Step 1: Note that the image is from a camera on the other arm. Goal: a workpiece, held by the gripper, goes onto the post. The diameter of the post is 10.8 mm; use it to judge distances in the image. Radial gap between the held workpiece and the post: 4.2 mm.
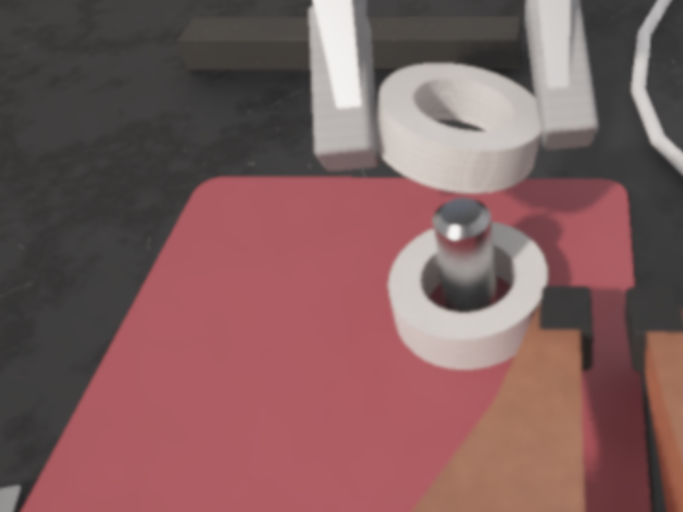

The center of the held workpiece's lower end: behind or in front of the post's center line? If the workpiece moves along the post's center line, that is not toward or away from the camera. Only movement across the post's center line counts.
behind
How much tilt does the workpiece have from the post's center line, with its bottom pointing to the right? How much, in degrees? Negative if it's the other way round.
-15
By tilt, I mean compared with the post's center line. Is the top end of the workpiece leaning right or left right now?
Right
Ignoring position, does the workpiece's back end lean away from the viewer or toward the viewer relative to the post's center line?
away
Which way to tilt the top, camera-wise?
Toward the camera.
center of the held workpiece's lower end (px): (455, 145)
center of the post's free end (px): (460, 211)
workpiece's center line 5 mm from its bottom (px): (460, 124)
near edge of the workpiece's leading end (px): (463, 193)
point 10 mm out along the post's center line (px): (456, 171)
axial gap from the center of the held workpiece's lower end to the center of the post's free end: 4.2 mm
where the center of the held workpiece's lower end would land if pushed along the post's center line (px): (457, 161)
